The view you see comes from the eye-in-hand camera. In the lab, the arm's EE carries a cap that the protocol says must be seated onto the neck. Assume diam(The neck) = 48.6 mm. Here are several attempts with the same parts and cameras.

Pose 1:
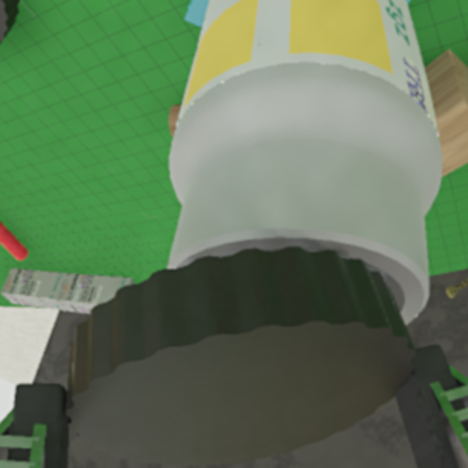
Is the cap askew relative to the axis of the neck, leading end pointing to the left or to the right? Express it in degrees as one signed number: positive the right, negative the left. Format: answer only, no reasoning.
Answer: -18
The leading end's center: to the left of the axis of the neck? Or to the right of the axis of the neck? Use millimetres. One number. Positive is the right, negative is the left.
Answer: -9.0
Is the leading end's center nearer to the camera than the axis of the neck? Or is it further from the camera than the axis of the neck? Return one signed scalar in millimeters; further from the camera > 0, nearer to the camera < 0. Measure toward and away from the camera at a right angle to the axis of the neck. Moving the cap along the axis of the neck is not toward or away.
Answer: -4.1
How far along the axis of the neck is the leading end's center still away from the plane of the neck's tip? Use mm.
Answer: 11.5 mm

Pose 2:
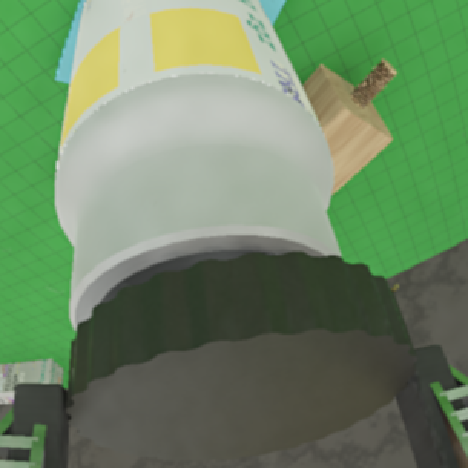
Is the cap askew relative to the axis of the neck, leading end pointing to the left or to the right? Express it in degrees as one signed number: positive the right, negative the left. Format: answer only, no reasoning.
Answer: 0
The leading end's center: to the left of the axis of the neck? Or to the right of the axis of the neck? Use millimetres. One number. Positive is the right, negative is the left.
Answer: 3.5
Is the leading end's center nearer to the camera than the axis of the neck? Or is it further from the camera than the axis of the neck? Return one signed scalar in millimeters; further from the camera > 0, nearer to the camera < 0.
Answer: -0.2
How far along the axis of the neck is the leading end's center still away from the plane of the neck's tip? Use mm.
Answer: 6.7 mm

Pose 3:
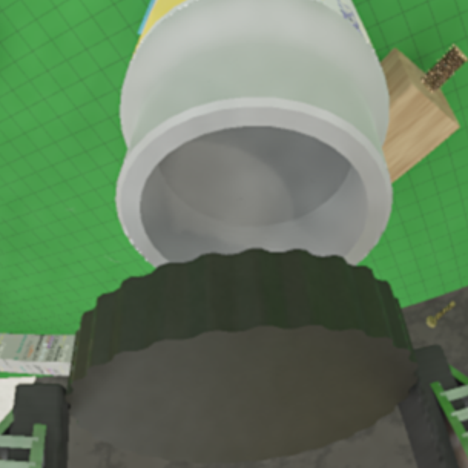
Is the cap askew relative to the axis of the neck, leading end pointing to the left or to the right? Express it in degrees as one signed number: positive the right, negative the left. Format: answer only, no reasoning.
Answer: -7
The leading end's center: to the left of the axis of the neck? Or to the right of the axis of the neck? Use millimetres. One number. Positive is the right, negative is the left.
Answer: -1.1
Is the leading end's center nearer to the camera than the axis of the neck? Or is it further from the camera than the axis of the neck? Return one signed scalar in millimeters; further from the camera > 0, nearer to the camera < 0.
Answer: 12.2
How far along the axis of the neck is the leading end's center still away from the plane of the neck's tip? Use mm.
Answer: 18.8 mm

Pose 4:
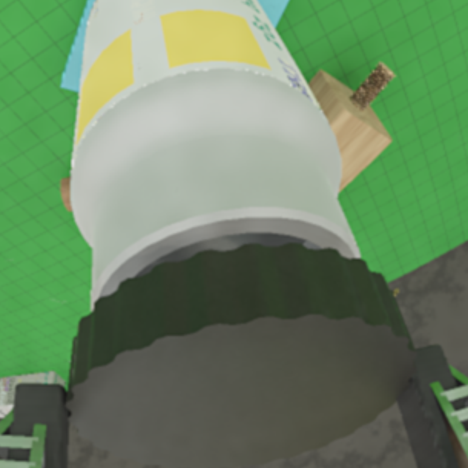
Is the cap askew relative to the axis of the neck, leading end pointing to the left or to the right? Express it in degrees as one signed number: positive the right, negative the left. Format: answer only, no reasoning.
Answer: 2
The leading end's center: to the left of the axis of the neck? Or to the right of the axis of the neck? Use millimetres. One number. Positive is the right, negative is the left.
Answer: -0.2
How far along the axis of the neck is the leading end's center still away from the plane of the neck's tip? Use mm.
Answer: 9.1 mm

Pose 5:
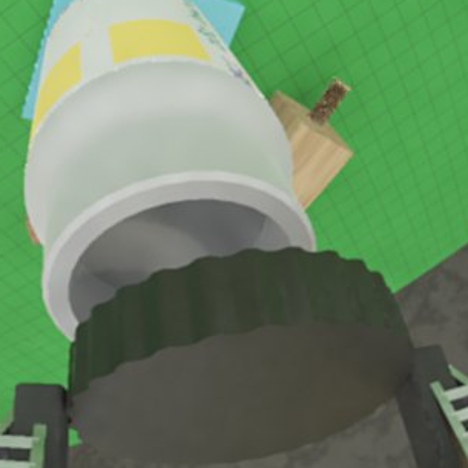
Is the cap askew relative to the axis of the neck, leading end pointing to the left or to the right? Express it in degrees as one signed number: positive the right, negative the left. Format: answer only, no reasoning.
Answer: 5
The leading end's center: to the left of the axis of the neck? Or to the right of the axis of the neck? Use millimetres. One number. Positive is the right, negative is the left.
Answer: 5.6
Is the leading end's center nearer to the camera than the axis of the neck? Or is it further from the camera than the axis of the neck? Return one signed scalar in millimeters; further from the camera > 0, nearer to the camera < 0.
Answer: 5.7
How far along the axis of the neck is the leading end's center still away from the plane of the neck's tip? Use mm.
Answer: 11.3 mm

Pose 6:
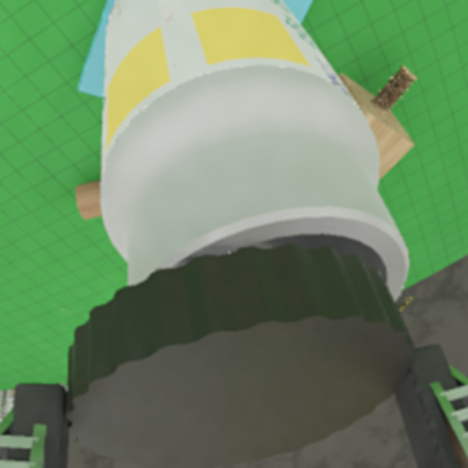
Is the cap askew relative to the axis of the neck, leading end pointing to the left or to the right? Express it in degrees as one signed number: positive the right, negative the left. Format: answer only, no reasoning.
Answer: -1
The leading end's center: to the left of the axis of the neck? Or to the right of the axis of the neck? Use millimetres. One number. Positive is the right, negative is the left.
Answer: -8.0
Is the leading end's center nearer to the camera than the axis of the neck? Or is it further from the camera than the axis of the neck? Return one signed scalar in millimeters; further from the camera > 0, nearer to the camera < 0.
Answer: 1.4
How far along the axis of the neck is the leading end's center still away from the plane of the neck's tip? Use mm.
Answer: 4.5 mm

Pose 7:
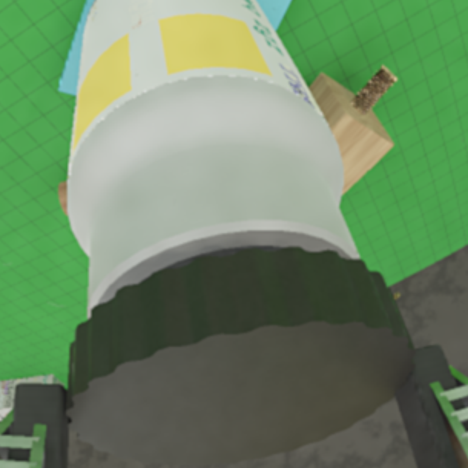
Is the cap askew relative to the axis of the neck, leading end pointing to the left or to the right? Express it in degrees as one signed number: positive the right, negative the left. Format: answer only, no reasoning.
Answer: 0
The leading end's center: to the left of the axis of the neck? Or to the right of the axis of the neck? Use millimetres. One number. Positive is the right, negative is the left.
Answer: 0.0
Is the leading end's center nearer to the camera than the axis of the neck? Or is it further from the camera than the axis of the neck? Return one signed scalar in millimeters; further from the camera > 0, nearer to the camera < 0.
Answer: 0.0
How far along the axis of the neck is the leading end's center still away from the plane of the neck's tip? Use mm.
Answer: 6.3 mm

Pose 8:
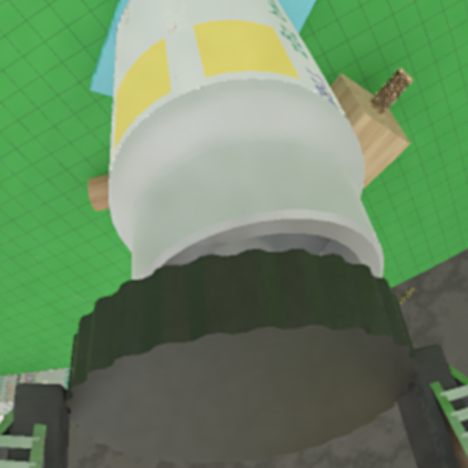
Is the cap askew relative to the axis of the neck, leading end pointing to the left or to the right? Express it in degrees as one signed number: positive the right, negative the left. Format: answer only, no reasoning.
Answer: 2
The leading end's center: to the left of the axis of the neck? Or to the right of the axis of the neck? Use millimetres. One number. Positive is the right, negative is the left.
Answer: -5.5
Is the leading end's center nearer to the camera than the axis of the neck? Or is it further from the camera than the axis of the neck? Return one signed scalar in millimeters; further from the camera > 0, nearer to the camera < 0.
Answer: -6.2
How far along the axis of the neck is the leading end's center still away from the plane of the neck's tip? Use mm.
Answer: 12.5 mm
